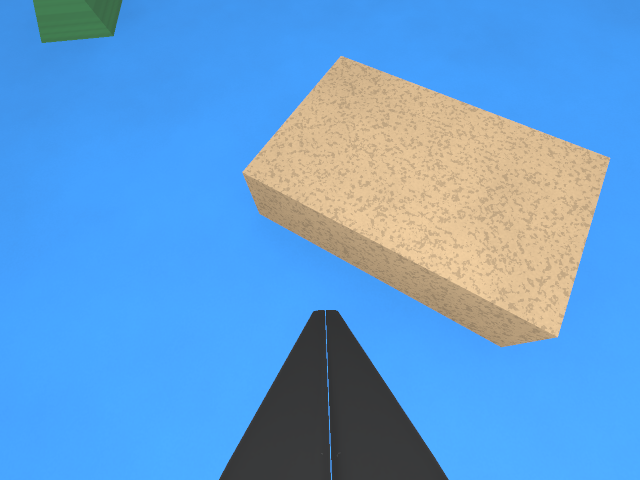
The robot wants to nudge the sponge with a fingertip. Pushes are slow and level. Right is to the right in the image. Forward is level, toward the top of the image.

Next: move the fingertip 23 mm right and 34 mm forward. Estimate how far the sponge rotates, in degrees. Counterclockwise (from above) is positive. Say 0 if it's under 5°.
0

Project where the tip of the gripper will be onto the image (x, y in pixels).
(391, 217)

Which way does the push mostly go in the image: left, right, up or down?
up
